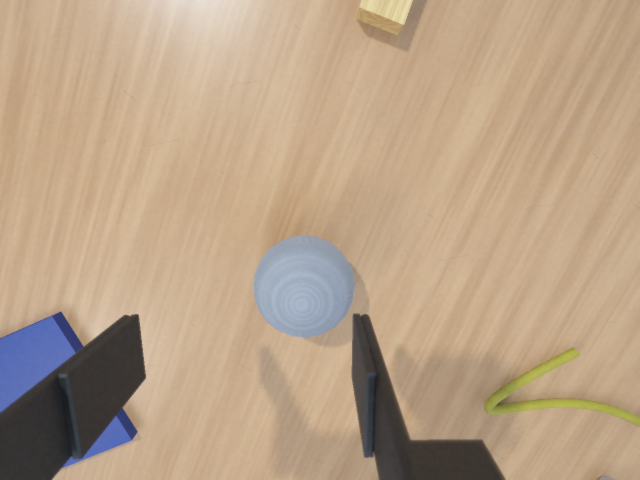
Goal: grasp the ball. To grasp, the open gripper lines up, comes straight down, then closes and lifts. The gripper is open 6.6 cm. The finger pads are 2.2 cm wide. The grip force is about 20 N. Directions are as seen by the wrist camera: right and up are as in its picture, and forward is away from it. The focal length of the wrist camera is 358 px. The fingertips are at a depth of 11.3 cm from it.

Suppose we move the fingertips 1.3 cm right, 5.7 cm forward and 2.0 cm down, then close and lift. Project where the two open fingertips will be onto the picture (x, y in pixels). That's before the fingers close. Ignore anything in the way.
[230, 351] and [369, 351]

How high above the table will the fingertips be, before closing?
2.7 cm

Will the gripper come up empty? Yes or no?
Yes

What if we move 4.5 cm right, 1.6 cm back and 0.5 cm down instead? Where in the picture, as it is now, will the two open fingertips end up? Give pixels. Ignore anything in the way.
[279, 381] and [522, 380]

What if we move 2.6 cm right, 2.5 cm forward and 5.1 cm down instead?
[243, 458] and [414, 457]

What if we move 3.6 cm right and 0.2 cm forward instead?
[258, 344] and [463, 344]

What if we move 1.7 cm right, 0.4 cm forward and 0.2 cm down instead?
[200, 348] and [401, 347]

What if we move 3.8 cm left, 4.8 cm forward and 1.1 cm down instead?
[110, 339] and [257, 338]

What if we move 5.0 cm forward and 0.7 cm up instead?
[198, 298] and [343, 297]

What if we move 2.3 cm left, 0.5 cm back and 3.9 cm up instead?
[59, 221] and [278, 221]
